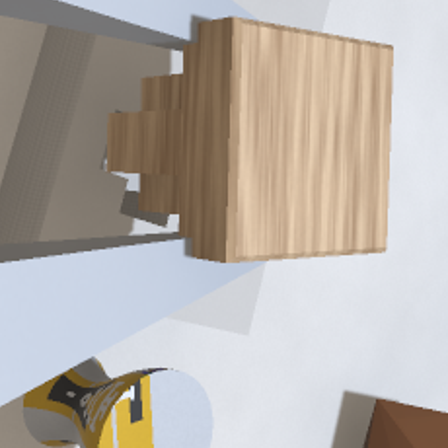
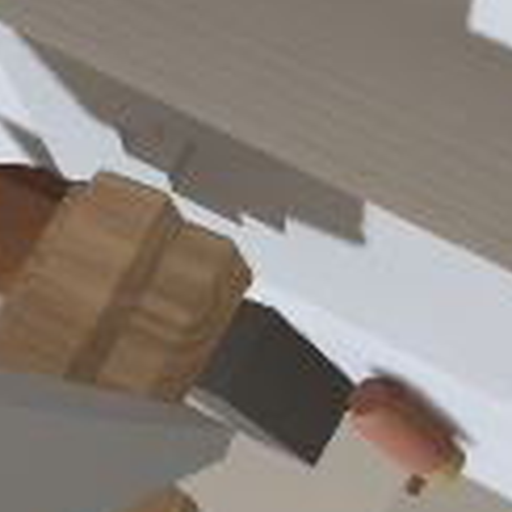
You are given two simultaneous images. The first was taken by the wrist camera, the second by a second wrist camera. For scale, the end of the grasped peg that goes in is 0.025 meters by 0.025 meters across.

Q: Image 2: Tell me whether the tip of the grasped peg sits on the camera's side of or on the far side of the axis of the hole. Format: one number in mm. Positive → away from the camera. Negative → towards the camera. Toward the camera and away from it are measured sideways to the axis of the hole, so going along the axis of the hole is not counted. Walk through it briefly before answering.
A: Image 2: tip at [166, 224], hole at [201, 178]
Image 1: tip at [161, 145], hole at [159, 158]
Let g be the gap along the axis, d the offset away from image 2's camera, and s the offset to the right in image 2
s ≈ -1.0 mm
In image 2 it looks 7.3 mm out along the axis: 0.96 g + 0.27 d = 7.3
In image 1 it looks 0.2 mm out along the axis: 0.6 g + 0.7 d + 0.38 s = 0.2
Solving: g = 9.7 mm, d = -7.5 mm
Final answer: -7.5
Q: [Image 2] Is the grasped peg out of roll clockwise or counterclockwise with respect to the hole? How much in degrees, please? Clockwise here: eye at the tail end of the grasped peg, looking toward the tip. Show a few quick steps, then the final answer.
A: Across its tip, its midline runs from [95, 196] to [242, 254]
Matched to the hole, that would run from [89, 186] to [245, 264]
So it's rolled about 16° counterclockwise
Final answer: 16° counterclockwise
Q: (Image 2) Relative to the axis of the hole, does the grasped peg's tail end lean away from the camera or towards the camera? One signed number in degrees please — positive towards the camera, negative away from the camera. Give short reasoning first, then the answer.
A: If it were straight, the grasped peg would be seen about 77° from end-on
It's seen about 75° from end-on
Its tail end leans 77 - 75 = 2° towards the camera, so its tip points away from the camera
Final answer: 2
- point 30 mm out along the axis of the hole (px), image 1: [259, 164]
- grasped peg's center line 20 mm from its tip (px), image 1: [226, 145]
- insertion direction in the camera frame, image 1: [-0.68, -0.06, 0.73]
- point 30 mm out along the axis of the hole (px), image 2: [93, 365]
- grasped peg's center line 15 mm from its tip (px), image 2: [110, 322]
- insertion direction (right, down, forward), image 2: [0.50, -0.87, 0.02]
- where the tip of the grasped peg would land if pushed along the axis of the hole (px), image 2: [202, 161]
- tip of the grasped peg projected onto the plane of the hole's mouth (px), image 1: [132, 144]
